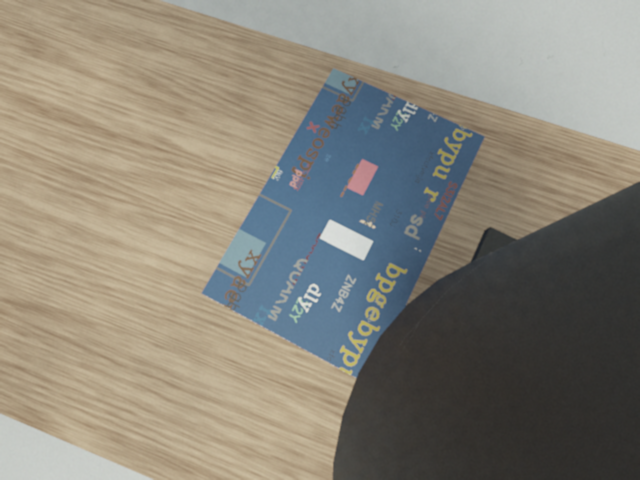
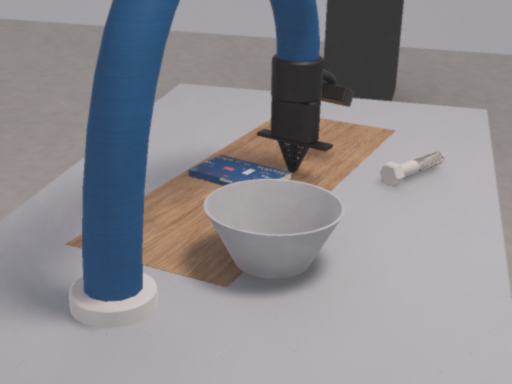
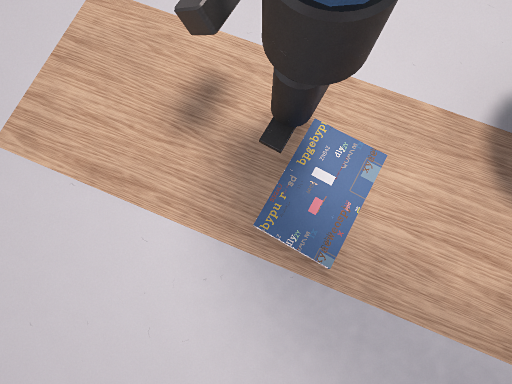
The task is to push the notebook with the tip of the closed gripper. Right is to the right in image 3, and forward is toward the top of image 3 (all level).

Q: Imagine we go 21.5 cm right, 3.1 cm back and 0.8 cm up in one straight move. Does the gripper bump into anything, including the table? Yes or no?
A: Yes
